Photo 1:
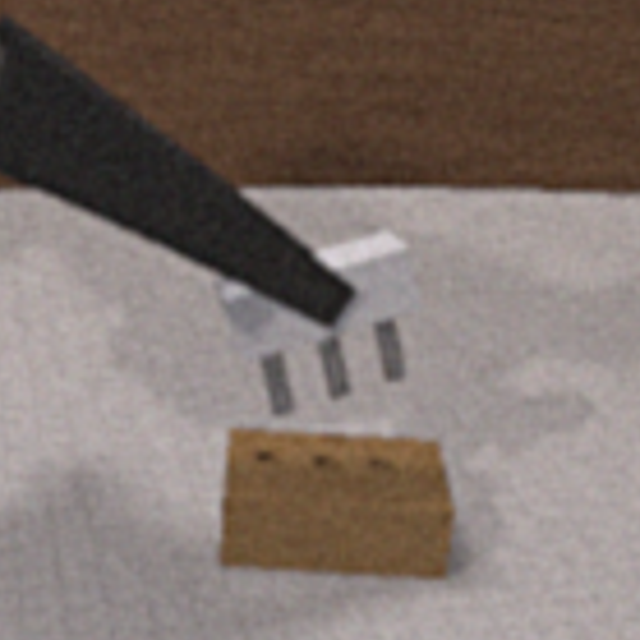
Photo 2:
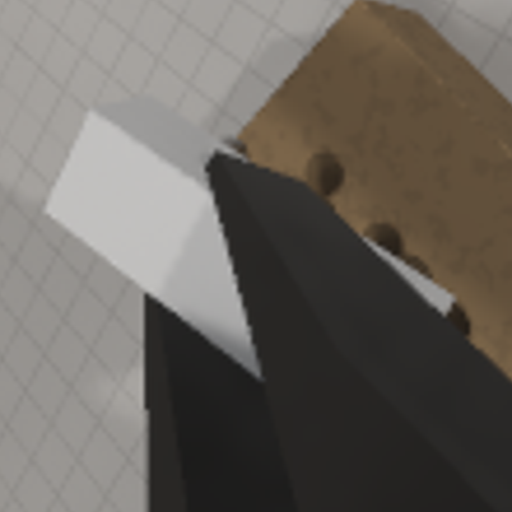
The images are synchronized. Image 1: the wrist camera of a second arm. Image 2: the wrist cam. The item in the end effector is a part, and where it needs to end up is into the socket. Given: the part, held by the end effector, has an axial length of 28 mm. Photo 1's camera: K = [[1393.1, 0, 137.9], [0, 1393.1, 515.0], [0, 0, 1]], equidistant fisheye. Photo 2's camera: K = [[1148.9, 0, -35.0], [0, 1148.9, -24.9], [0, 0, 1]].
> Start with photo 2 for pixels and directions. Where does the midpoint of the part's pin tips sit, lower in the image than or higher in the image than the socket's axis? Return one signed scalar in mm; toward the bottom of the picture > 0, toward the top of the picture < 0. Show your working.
Leading end at (316, 212), socket at (377, 245)
Gap along the axis ≈ 16.0 mm
Pushed straight in, it lands at (389, 216)
Its miss has a component of 29.3 px toward the top of the picture
Scale that way ≈ 8.17 px/mm
Offset = 29.3 / 8.17 = 3.6 mm
=> -3.6
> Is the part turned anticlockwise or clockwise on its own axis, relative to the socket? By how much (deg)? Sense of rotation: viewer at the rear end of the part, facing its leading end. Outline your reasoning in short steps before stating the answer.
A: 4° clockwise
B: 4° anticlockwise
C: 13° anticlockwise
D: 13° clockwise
Across its leading end, its midline runs from (216, 145) to (428, 287)
Matched to the socket, that would run from (229, 125) to (411, 308)
So it's rolled about 13° anticlockwise
=> C
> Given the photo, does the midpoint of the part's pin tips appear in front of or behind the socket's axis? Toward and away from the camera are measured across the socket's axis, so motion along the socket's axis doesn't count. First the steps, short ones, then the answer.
Photo 2: leading end at (316, 212), socket at (377, 245)
Photo 1: leading end at (340, 394), socket at (327, 458)
Let g be the gap along the axis, d the offset away from photo 2's camera, and s the offset downward in photo 2
s ≈ -3.6 mm
In photo 2 it looks 6.6 mm out along the axis: 0.51 g + 0.86 d + 0.02 s = 6.6
In photo 1 it looks 13.0 mm out along the axis: 0.91 g + 0.33 d + 0.27 s = 13.0
Solving: g = 16.0 mm, d = -1.7 mm
=> In front
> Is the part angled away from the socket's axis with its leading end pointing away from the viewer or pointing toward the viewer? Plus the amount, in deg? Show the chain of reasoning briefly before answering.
Leading end at (316, 212)
20 mm back along its center line: (244, 248)
If it were straight, that would be at (208, 206)
The difference has a component of 30.9 px toward the viewer
At about 7.87 px/mm, that's 30.9 / 7.87 = 3.9 mm
Its rear end leans asin(3.9 / 20) = 11° that way, so its leading end points away from the viewer
=> 11° away
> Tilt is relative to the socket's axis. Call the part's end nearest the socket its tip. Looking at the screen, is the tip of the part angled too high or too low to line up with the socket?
Too high
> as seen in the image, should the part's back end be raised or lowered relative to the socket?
it should be raised.
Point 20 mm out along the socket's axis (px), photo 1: (334, 369)
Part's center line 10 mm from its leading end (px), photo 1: (330, 349)
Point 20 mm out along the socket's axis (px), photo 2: (284, 242)
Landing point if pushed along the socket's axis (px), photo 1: (334, 466)
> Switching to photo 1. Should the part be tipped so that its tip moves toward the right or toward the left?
Its tip should move toward the left.
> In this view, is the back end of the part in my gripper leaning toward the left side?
Yes
